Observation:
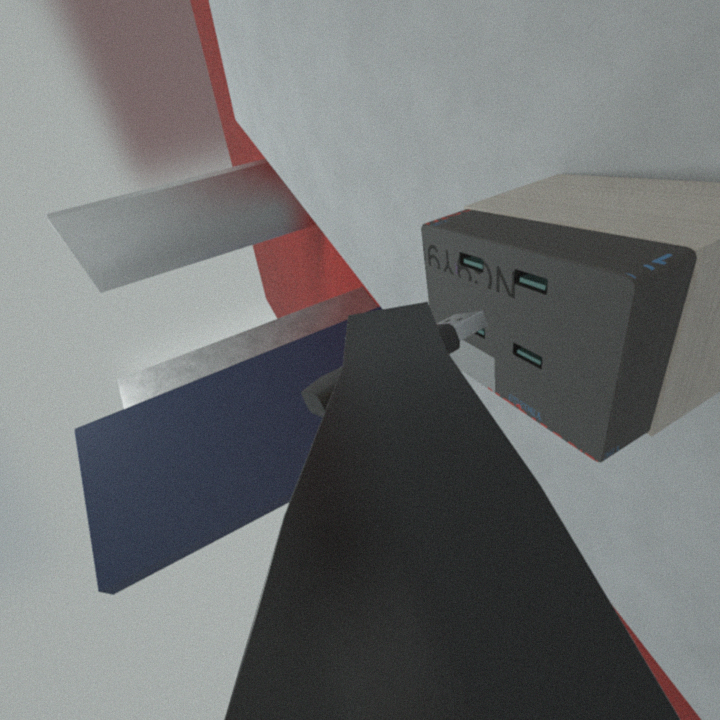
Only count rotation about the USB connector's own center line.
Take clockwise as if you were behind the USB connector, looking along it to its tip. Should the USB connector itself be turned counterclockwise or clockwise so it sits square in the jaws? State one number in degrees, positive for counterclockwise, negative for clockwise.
-23

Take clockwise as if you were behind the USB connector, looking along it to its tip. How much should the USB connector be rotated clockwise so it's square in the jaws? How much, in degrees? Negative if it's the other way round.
23

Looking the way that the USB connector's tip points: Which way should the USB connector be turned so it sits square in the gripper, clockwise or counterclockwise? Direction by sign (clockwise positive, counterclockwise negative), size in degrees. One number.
23

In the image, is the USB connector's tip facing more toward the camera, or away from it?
Away

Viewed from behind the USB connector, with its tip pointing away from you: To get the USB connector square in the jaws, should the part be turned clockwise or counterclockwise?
Clockwise
